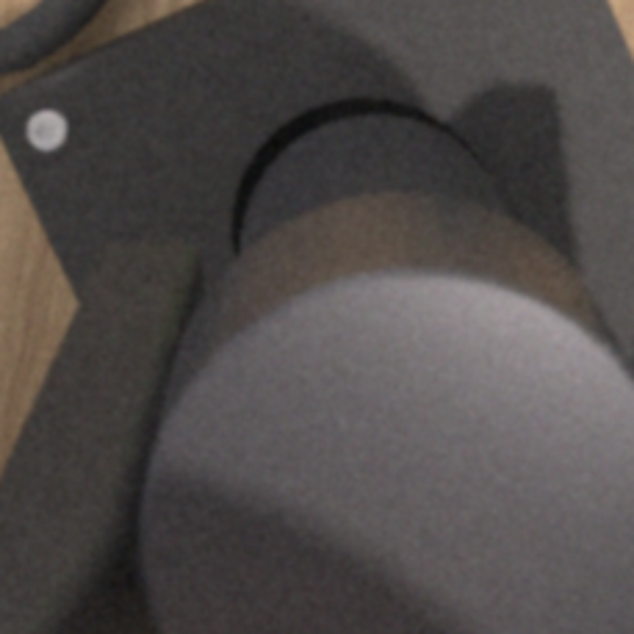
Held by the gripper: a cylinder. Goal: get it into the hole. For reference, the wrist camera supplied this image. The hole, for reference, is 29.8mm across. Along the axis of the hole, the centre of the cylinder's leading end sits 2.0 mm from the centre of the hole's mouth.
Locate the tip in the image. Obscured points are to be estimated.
[375, 244]
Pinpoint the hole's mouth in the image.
[365, 230]
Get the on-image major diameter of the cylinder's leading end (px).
265
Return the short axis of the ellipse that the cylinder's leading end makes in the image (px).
254
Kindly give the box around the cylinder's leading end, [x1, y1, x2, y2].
[242, 115, 506, 371]
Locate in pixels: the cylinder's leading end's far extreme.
[333, 366]
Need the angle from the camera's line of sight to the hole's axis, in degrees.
16
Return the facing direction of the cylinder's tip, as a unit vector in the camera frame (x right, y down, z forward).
[-0.12, -0.11, 0.99]
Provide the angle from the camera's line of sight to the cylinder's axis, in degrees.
16
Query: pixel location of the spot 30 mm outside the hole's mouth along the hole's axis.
[335, 313]
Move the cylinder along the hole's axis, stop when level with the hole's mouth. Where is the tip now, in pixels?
[376, 239]
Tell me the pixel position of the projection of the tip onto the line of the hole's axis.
[364, 234]
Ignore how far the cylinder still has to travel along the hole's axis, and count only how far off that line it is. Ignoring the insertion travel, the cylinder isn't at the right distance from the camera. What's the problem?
It's too far from the camera.
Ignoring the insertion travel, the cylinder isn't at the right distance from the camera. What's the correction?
Bring it closer to the camera.
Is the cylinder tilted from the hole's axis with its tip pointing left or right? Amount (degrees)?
7 degrees left
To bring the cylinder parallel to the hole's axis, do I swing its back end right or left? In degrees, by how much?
7 degrees left
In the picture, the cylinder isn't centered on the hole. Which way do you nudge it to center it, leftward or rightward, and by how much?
Leftward, 1.5 mm
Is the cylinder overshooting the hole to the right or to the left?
right
